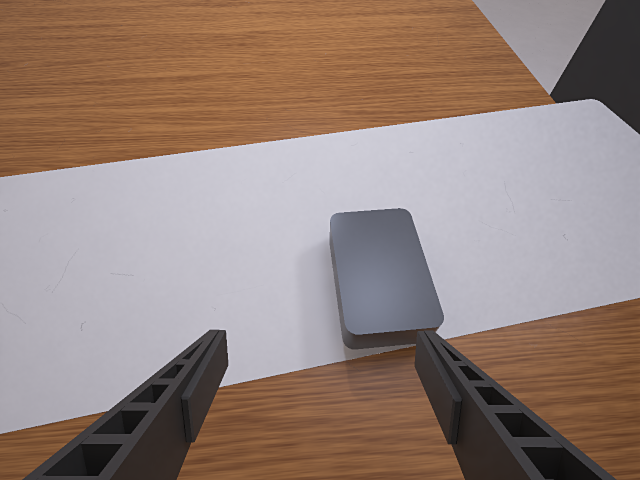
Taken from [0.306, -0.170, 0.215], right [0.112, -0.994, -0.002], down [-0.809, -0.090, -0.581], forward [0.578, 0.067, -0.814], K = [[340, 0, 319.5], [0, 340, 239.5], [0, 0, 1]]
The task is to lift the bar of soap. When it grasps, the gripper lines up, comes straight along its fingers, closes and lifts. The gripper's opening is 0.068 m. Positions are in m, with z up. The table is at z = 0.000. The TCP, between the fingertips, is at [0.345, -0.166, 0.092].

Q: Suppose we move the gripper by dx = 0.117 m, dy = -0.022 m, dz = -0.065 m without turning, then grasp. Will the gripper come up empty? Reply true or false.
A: false

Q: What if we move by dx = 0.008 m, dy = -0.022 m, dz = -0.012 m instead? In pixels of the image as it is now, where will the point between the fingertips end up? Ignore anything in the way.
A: [378, 345]

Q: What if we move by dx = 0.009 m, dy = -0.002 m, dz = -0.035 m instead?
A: [327, 353]
